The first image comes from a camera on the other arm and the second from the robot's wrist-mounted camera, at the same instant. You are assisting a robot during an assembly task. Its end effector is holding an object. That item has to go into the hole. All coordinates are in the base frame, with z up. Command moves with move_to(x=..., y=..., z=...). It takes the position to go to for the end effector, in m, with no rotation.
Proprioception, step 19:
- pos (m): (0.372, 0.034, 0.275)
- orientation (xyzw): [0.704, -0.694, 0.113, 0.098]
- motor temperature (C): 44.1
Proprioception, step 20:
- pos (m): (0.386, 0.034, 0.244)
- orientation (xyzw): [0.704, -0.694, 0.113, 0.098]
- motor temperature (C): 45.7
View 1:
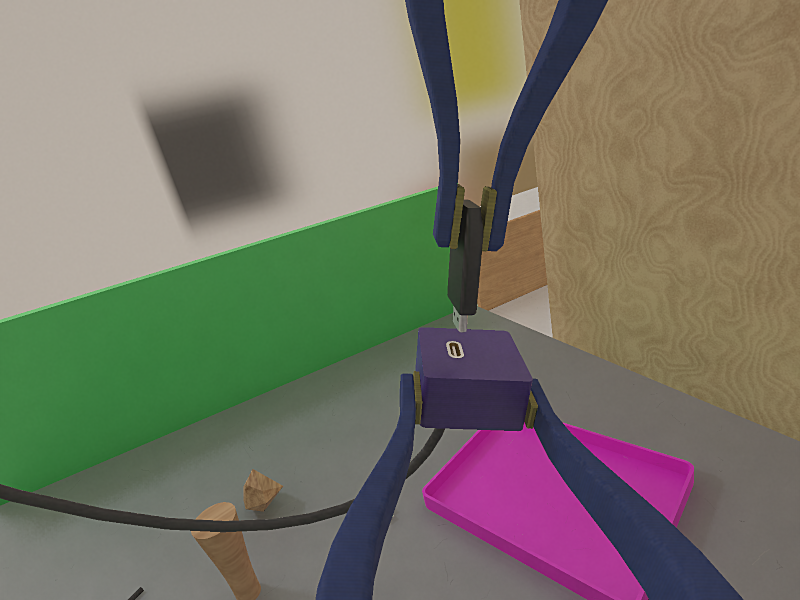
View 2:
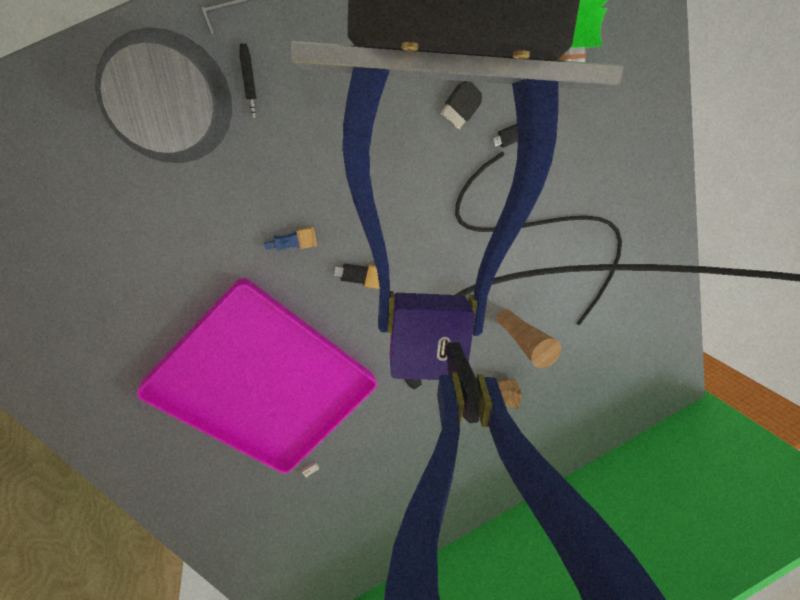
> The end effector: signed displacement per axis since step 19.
(0.014, 0.000, -0.031)
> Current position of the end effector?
(0.386, 0.034, 0.244)
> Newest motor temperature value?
45.7 C
